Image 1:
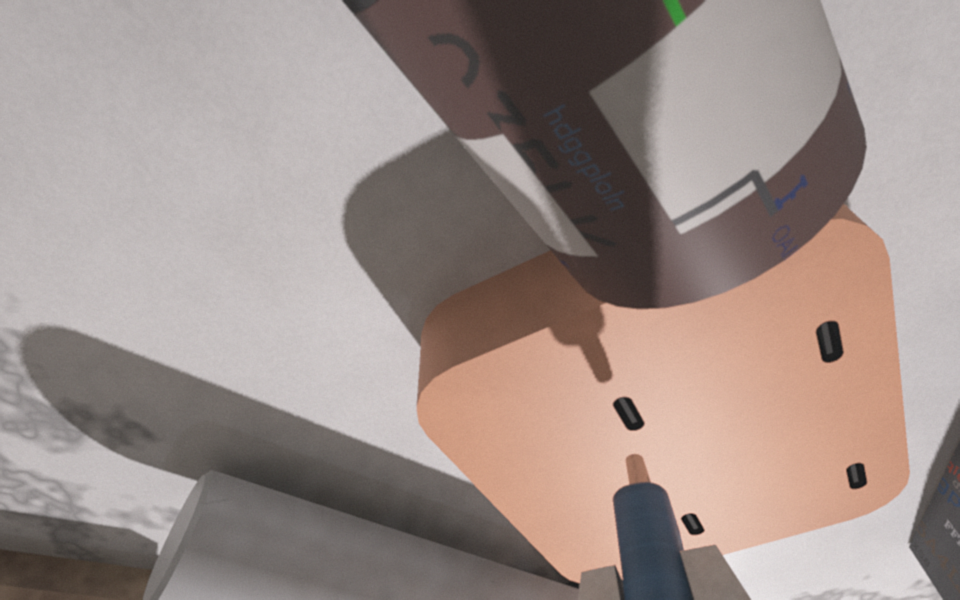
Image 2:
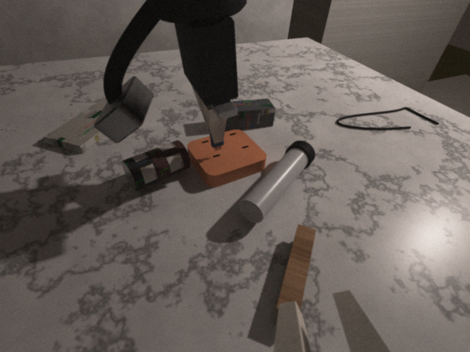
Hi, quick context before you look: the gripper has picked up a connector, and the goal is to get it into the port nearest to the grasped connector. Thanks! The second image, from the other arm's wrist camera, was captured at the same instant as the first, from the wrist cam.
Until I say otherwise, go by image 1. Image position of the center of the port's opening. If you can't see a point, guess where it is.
(629, 414)
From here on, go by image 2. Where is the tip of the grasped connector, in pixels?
(218, 149)
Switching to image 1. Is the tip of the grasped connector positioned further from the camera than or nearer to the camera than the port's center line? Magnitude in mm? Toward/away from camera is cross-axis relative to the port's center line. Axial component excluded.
further, 2 mm
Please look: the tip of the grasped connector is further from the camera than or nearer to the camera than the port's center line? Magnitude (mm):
further, 2 mm
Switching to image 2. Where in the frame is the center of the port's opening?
(216, 155)
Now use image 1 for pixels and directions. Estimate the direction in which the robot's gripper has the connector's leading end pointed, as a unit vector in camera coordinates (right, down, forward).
[0.08, -0.56, 0.82]
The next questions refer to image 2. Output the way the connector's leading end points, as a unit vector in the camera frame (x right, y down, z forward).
[0.03, 0.66, 0.75]
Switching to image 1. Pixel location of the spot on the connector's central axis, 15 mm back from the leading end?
(656, 570)
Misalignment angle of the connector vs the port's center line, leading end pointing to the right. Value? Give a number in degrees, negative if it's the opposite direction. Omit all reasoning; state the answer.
+4.9
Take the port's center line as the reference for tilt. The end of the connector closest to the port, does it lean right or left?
It leans right.
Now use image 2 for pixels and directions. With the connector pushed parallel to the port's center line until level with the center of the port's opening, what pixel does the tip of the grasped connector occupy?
(218, 156)
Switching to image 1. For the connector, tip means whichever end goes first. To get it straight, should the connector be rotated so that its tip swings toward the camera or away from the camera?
Toward the camera
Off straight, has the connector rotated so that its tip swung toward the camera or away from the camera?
Away from the camera
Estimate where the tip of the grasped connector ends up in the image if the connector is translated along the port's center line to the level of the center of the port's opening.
(624, 422)
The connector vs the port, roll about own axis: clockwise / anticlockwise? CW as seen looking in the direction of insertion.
clockwise
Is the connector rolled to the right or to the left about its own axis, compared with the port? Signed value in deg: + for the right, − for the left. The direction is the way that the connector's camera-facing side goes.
+7.1
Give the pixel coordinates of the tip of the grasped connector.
(638, 471)
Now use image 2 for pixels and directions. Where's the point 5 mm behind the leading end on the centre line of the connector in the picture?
(217, 146)
